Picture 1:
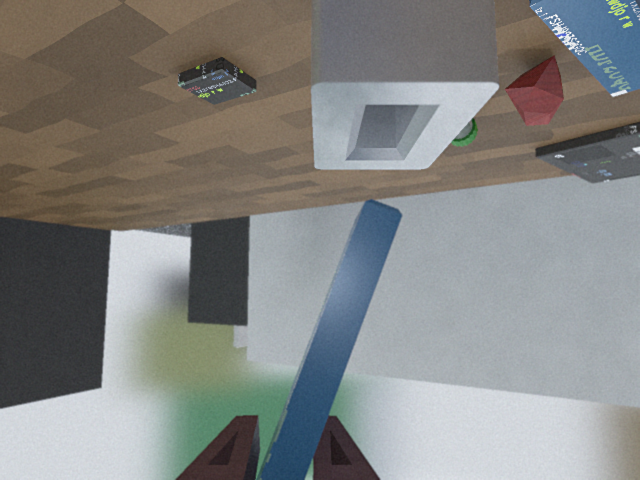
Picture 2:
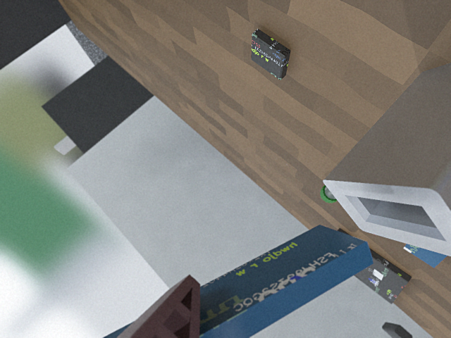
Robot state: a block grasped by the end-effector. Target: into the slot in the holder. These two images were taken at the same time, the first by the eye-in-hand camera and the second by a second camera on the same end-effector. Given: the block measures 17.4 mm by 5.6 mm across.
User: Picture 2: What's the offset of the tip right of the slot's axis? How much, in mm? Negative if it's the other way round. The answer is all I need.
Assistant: -3.8
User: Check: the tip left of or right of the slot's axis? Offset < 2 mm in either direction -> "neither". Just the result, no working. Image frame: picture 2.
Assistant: left
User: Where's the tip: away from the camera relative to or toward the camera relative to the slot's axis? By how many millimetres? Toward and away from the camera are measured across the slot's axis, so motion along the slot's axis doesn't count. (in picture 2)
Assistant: away, 3.6 mm
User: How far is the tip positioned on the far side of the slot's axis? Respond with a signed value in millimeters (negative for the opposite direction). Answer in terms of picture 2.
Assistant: 3.6
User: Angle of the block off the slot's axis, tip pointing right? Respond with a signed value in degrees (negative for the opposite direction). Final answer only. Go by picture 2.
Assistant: 17
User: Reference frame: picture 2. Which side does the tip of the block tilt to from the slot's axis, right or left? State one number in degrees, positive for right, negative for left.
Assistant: 17
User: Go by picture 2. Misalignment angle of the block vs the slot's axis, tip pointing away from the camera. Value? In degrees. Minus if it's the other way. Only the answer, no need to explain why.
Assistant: 13
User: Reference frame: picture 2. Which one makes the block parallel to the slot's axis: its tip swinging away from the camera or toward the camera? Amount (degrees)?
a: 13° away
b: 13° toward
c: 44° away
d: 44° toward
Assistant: b
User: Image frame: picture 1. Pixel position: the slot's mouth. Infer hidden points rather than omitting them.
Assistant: [384, 137]
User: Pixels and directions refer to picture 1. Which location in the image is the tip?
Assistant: [377, 212]
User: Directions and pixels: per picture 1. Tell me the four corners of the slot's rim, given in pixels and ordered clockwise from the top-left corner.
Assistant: [367, 110], [423, 110], [396, 157], [355, 157]
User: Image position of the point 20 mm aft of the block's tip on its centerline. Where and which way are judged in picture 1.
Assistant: [333, 330]
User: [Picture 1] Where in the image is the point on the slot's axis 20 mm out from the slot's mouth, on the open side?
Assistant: [386, 268]
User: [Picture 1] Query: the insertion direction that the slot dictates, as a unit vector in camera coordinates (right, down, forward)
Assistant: [0.00, -0.99, 0.12]
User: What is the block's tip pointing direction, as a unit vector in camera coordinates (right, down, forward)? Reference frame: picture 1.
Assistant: [0.36, -0.93, 0.09]
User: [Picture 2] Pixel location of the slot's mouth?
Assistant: [388, 215]
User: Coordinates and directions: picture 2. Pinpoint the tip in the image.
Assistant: [346, 240]
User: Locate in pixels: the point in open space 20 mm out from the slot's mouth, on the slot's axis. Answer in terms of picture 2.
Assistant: [338, 277]
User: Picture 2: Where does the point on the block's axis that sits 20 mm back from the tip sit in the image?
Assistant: [279, 277]
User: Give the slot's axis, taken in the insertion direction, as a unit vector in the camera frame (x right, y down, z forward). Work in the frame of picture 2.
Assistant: [0.70, -0.68, 0.21]
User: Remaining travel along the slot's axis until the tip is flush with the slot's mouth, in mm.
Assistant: 10.7 mm
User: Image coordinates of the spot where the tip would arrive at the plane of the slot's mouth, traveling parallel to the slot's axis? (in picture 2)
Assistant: [371, 210]
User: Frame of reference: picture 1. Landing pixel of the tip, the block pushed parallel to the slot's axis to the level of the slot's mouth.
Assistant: [376, 149]
